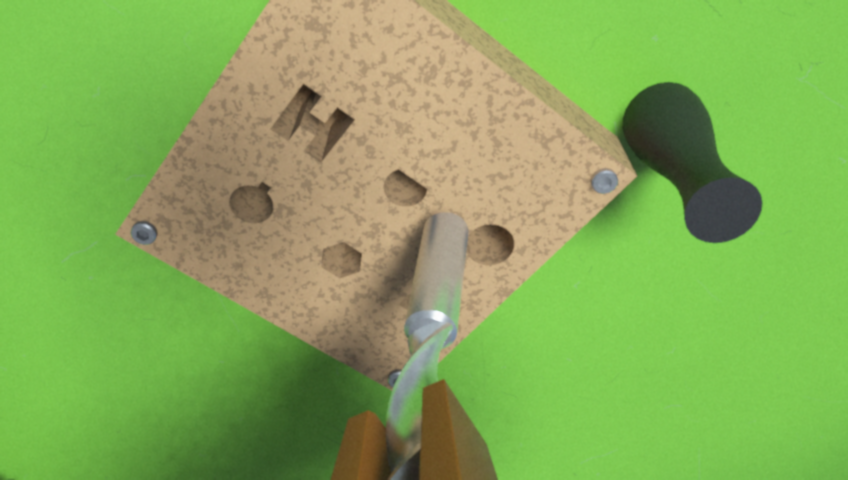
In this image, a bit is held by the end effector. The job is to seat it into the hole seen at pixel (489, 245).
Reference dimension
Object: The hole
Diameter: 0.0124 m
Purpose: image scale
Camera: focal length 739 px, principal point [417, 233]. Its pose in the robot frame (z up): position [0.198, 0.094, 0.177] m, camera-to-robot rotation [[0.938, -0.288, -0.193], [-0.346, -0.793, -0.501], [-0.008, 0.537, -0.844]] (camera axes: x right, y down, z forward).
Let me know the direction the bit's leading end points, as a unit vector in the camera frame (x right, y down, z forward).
[0.12, -0.57, 0.81]

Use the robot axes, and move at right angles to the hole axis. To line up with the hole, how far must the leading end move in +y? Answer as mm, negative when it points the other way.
-11.0

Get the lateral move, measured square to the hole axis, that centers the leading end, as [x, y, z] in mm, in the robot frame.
[7.8, -11.0, 0.0]

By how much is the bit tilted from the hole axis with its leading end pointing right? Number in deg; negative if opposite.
7

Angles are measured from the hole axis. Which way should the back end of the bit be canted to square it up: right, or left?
It should be canted right.

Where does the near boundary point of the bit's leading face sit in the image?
[444, 213]

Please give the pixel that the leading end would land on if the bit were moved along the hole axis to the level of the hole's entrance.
[446, 219]

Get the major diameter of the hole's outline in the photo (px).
49 px

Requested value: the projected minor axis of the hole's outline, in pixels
41 px

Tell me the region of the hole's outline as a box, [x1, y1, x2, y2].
[465, 224, 514, 265]

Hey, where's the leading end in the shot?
[446, 228]

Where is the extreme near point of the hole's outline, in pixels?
[488, 224]

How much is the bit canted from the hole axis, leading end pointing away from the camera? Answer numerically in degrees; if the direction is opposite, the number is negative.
-2

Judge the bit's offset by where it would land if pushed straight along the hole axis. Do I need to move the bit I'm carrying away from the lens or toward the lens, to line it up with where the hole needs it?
I need to move it away from the lens.

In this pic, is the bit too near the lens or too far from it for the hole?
Too near

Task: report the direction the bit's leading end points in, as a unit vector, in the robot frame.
[0.12, 0.01, -0.99]

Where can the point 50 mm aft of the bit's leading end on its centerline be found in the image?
[422, 381]
